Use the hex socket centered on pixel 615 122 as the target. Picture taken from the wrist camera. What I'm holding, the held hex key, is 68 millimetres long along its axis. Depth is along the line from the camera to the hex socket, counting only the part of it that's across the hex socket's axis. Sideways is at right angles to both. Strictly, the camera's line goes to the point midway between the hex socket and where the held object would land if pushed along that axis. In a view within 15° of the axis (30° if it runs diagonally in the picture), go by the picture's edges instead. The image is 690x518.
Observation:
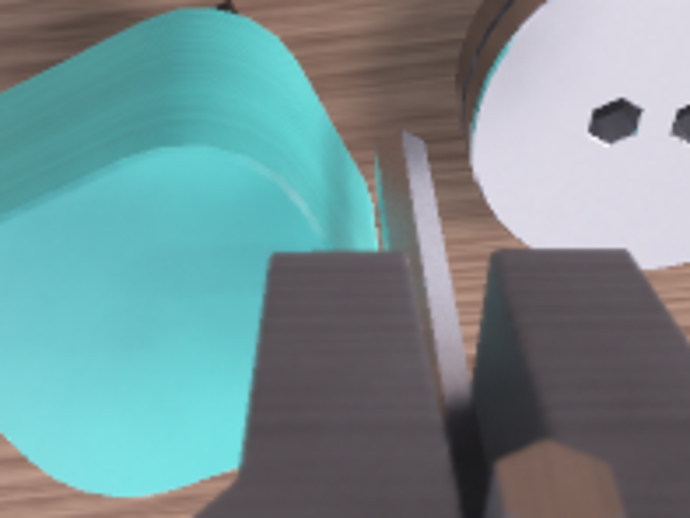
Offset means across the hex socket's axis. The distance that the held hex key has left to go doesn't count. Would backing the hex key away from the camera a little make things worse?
No

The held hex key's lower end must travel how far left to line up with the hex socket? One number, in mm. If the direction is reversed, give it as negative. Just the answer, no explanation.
-22.4

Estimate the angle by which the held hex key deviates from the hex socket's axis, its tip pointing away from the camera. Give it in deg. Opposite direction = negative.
2.8
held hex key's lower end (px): (398, 151)
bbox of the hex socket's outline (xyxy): [589, 100, 641, 144]
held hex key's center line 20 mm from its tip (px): (416, 268)
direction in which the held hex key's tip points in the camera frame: [0.03, -0.63, 0.78]
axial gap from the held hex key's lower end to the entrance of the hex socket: 9.7 mm
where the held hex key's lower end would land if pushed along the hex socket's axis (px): (389, 102)
